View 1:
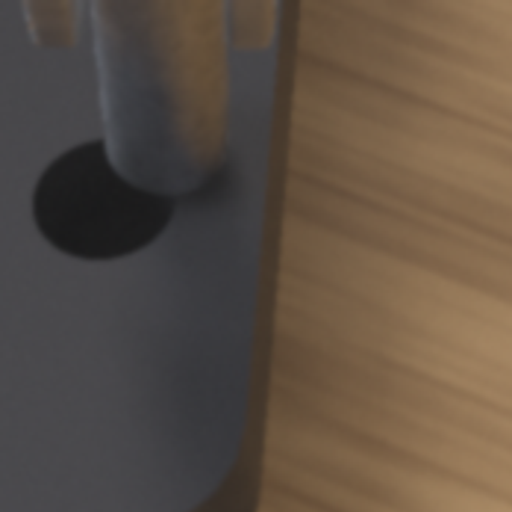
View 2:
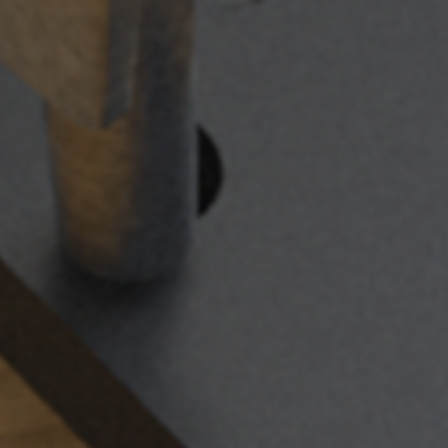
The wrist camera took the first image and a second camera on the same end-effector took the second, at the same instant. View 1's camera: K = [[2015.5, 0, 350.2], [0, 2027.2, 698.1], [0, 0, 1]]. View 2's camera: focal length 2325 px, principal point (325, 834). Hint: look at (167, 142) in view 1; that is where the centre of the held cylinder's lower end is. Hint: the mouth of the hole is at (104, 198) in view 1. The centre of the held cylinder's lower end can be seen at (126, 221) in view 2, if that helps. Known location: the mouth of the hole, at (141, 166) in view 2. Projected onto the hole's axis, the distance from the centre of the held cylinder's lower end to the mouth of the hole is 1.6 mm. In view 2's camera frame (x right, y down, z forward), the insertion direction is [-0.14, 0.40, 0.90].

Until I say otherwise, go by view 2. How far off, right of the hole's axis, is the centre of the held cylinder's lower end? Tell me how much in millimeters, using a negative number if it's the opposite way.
-0.6
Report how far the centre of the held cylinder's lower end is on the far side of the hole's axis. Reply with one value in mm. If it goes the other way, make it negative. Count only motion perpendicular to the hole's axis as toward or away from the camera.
-5.4
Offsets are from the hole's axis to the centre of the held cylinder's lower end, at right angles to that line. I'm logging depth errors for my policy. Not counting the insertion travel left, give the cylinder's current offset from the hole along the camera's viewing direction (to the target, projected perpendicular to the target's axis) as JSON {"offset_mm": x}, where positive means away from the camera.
{"offset_mm": -5.4}
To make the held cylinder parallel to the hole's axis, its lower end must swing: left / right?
Left
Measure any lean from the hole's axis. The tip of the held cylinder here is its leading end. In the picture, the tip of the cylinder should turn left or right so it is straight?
left
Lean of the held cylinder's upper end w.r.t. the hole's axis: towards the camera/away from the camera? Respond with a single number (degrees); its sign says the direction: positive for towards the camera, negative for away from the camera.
3
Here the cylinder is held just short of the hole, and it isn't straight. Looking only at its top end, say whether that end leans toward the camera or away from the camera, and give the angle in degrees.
Toward the camera, 3°
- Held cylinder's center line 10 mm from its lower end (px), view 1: (161, 43)
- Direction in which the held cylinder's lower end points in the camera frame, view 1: [-0.04, 0.36, 0.93]
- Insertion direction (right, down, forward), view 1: [0.06, 0.39, 0.92]
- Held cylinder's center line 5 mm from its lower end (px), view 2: (123, 167)
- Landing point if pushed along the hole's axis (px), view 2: (125, 238)
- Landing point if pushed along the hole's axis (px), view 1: (171, 157)
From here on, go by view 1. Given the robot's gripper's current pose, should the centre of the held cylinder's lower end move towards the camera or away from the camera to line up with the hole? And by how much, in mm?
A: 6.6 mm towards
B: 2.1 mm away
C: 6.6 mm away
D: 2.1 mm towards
D
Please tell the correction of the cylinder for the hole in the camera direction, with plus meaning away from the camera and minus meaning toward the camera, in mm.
-2.1 mm
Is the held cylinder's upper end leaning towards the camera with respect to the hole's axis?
Yes
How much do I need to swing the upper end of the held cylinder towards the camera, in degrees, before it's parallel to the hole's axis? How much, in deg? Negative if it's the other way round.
-3
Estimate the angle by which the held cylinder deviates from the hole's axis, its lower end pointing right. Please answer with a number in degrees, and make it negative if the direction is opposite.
-5
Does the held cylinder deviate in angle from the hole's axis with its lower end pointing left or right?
Left
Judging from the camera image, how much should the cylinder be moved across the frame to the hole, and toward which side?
5.0 mm toward the left
